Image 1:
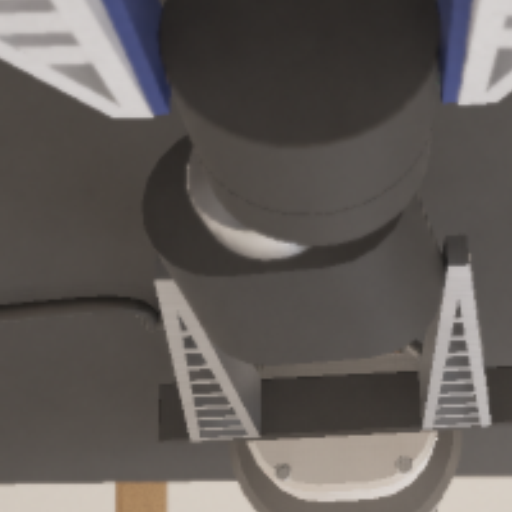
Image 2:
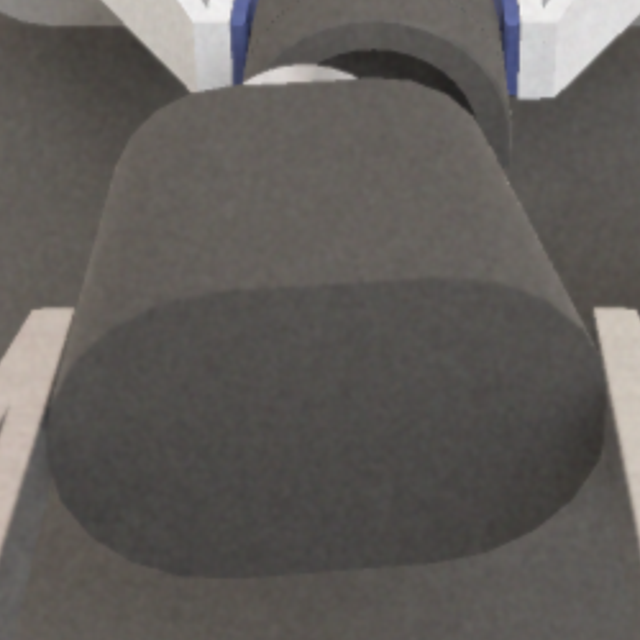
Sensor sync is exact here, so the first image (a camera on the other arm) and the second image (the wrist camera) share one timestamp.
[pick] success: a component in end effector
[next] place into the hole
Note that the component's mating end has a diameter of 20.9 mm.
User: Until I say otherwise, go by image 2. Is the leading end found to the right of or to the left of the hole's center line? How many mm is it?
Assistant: 8 mm left
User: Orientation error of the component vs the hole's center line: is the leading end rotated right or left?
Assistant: Left
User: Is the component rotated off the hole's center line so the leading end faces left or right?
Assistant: Left
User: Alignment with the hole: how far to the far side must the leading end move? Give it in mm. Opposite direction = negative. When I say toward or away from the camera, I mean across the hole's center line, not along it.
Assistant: 0
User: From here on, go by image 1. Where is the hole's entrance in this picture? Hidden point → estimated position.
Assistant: [316, 144]
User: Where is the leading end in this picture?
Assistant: [260, 163]
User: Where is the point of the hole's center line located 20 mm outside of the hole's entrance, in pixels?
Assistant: [326, 212]
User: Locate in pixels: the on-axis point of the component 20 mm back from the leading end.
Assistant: [291, 226]
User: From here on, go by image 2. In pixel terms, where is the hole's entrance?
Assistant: [374, 142]
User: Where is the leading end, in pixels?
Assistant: [300, 148]
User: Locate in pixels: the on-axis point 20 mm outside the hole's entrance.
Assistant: [372, 250]
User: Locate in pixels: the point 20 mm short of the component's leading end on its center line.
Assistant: [313, 259]
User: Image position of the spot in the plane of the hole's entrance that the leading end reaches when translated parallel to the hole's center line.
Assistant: [302, 134]
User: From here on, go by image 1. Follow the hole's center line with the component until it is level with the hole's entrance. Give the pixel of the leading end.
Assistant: [257, 152]
